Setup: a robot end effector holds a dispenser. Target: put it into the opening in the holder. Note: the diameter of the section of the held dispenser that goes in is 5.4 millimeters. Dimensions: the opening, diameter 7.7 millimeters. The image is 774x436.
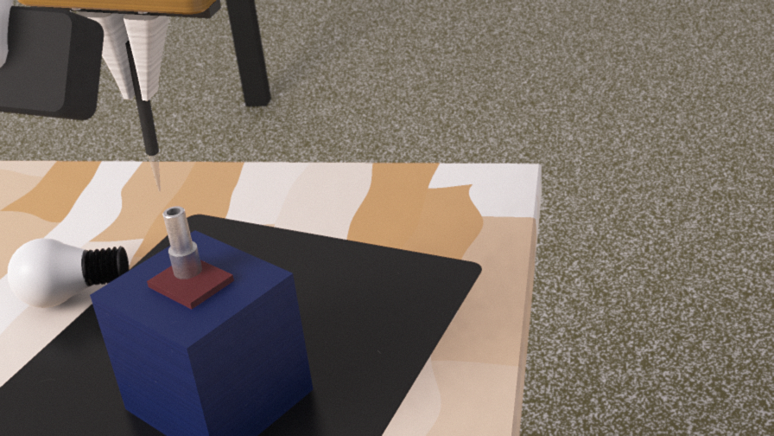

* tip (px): (159, 191)
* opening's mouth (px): (173, 211)
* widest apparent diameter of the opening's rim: 14 px
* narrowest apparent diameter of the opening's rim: 7 px
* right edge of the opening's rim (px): (180, 210)
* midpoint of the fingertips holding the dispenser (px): (141, 95)
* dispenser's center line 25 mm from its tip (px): (152, 150)
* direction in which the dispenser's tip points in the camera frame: [0.04, 0.85, 0.53]
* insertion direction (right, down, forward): [0.09, 0.85, 0.52]
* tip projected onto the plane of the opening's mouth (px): (163, 207)

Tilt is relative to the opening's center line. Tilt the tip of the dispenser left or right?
Right

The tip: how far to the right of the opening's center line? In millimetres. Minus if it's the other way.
-5

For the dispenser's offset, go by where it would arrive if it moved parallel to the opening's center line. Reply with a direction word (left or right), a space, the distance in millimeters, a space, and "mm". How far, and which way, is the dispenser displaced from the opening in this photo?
left 5 mm

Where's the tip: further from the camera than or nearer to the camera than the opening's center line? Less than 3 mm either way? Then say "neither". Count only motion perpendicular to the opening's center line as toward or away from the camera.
further

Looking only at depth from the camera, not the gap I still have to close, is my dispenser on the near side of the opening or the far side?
It's on the far side.
